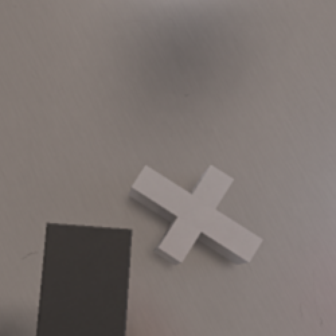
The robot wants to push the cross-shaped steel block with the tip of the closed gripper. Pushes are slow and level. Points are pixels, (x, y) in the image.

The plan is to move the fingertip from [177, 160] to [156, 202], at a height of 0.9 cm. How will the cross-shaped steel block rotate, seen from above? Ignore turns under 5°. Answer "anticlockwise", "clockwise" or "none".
anticlockwise
